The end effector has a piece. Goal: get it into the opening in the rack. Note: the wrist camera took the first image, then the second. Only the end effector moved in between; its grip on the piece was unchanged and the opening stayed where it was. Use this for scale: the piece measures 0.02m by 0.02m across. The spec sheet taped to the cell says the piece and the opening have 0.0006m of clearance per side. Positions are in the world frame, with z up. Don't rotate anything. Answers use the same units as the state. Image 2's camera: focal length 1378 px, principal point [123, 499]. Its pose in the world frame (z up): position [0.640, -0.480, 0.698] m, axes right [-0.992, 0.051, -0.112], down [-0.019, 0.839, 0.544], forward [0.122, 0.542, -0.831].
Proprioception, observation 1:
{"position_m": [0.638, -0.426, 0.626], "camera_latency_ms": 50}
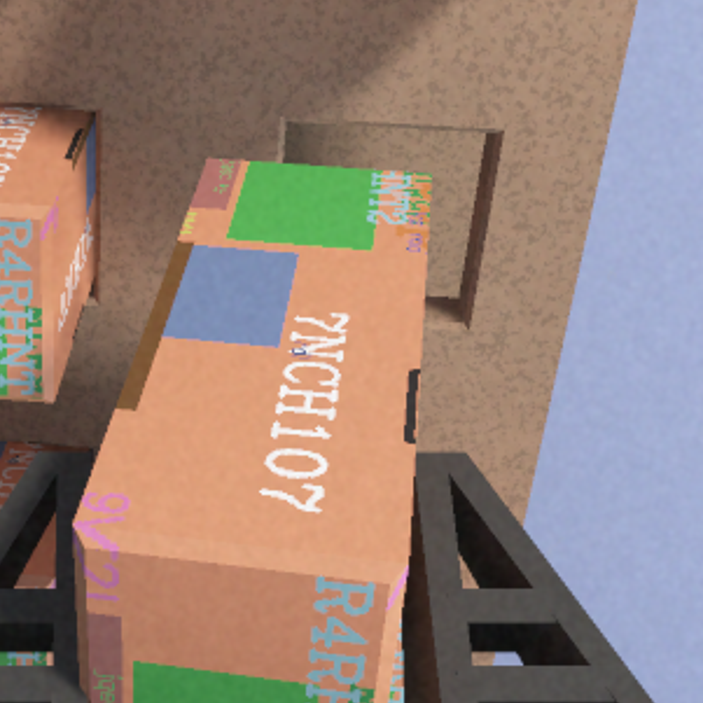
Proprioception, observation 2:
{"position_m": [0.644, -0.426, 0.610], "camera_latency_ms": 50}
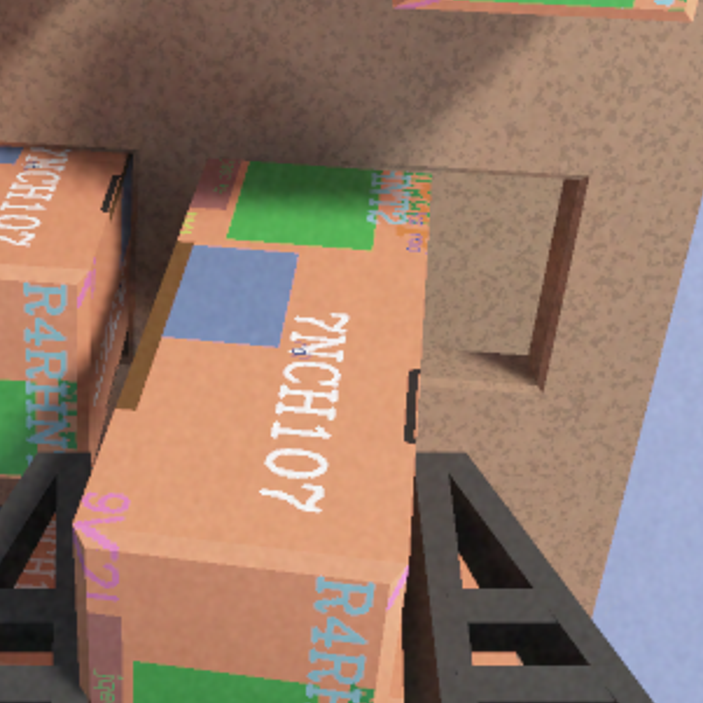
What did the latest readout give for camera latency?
50 ms
